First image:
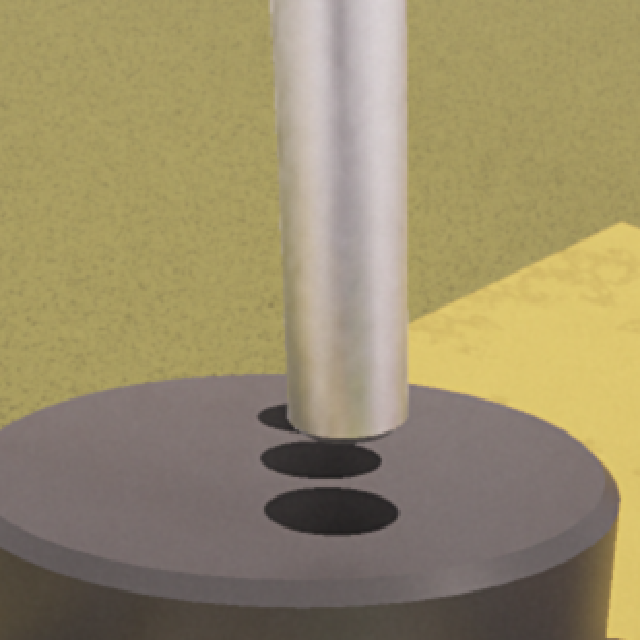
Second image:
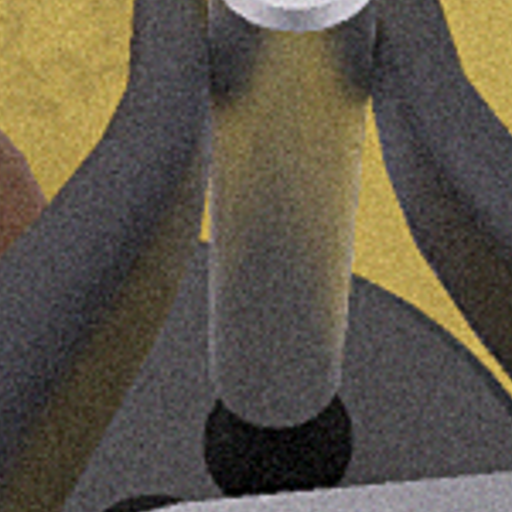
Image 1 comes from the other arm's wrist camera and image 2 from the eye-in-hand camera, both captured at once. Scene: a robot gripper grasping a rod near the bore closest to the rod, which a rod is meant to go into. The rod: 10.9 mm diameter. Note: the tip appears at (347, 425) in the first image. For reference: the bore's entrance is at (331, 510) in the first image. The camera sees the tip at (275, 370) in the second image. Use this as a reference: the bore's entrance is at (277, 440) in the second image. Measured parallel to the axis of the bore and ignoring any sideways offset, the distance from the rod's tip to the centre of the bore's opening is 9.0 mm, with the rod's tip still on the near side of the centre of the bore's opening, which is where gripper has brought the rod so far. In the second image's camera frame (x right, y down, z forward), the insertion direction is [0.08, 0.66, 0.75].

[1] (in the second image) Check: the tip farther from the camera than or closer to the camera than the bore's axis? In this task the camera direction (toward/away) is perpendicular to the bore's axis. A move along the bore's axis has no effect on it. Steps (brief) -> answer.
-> The second image: tip at (275, 370), bore at (277, 440)
The first image: tip at (347, 425), bore at (331, 510)
Let g be the gap along the axis, d the offset away from the second image's camera, and s the offset to the right in the second image
s ≈ 0.7 mm
In the second image it looks 5.5 mm out along the axis: 0.41 g + 0.91 d = 5.5
In the first image it looks 7.8 mm out along the axis: 0.93 g - 0.19 d - 0.3 s = 7.8
Solving: g = 9.0 mm, d = 2.0 mm
Final answer: Farther
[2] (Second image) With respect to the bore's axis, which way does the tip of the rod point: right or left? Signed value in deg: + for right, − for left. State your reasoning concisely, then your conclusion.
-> Tip at (275, 370)
50 mm back along its center line: (292, 21)
If it were straight, that would be at (221, 29)
The difference has a component of 71.1 px right
At about 15.29 px/mm, that's 71.1 / 15.29 = 4.7 mm
Its back end leans asin(4.7 / 50) = 5° that way, so its tip points left
Final answer: -5
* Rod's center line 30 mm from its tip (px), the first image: (340, 88)
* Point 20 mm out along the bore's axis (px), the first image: (337, 303)
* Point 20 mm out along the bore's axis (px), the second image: (260, 332)
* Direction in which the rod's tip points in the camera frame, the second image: [-0.01, 0.67, 0.75]
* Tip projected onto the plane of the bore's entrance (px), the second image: (282, 417)
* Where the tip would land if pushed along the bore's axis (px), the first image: (345, 516)
